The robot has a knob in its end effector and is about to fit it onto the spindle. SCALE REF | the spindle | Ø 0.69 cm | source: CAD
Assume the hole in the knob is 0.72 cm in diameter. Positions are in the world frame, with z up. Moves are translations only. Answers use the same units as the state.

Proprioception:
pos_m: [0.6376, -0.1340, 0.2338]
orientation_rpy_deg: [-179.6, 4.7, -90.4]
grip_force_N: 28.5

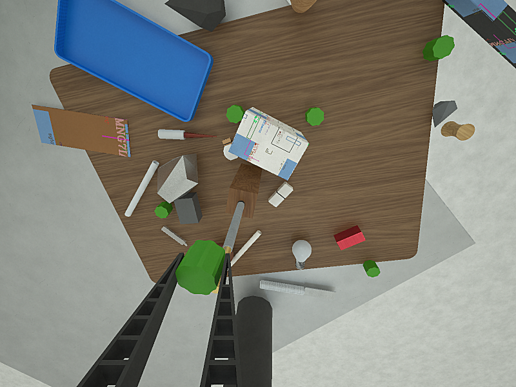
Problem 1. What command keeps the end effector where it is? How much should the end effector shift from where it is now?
[0.0000, 0.0000, 0.0000]
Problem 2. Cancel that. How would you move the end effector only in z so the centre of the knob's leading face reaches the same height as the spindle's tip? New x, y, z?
[0.6376, -0.1340, 0.2321]
